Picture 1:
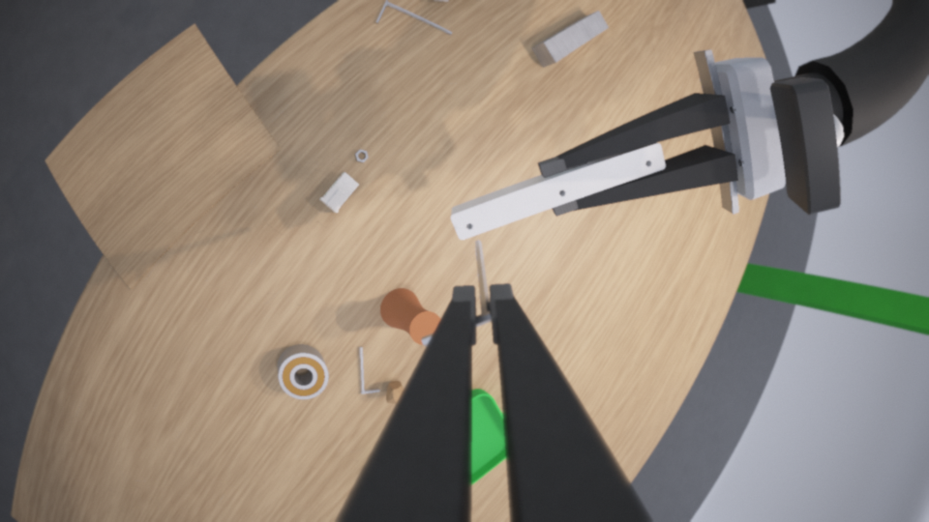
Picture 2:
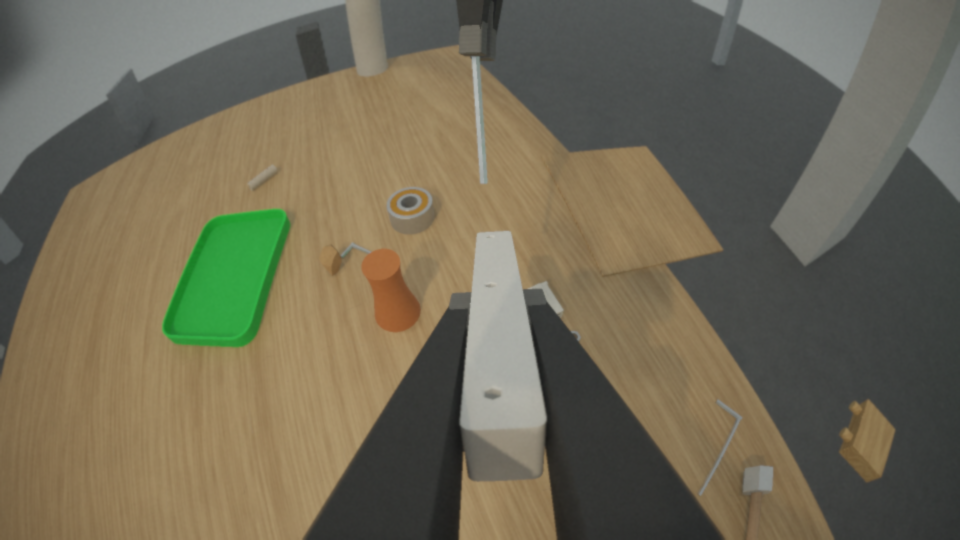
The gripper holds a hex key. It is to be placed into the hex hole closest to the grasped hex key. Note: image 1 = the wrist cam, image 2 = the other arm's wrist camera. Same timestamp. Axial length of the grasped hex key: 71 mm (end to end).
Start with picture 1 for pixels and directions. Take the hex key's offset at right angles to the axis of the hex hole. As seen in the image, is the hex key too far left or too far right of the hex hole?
Too far right

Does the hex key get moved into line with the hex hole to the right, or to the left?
left
